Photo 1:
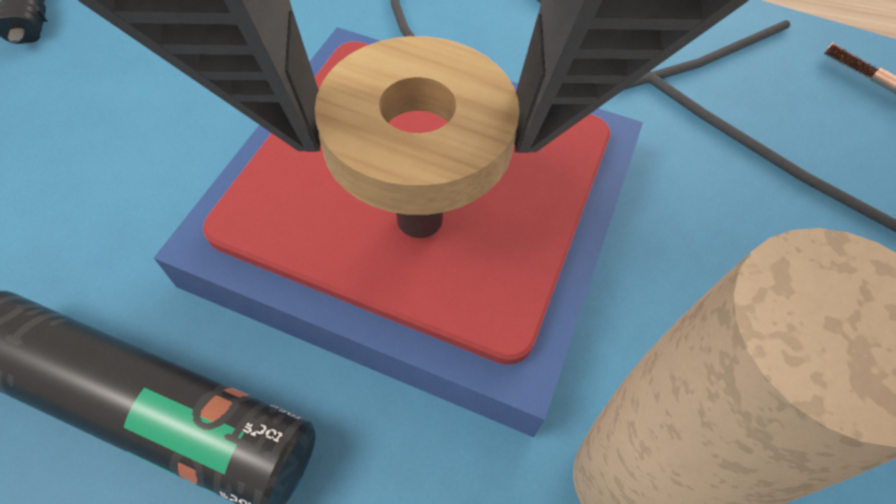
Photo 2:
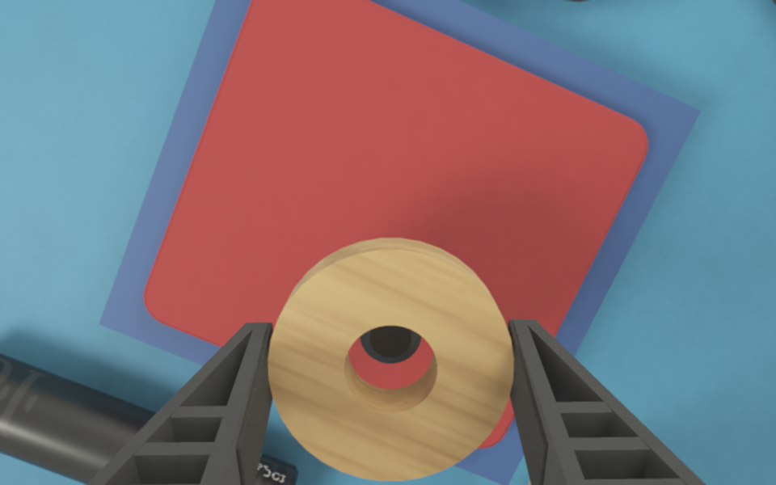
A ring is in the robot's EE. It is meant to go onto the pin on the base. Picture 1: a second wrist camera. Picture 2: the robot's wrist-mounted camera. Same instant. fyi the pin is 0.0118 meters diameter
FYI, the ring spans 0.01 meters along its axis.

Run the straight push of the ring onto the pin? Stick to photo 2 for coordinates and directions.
Yes. It's lined up and straight, so push it straight on.
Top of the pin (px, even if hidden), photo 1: (418, 159)
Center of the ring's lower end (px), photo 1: (418, 137)
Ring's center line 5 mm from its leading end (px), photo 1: (418, 120)
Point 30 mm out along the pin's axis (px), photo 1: (416, 49)
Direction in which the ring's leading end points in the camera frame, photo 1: [-0.03, 0.52, 0.86]
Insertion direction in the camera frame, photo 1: [-0.03, 0.52, 0.86]
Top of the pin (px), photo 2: (390, 338)
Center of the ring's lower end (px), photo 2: (390, 348)
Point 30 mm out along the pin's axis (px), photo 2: (390, 409)
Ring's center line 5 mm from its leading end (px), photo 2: (390, 359)
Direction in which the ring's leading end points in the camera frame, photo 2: [0.00, -0.21, 0.98]
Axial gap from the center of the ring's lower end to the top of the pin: 6.6 mm
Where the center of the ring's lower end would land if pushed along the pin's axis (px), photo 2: (390, 336)
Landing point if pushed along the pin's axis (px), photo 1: (418, 157)
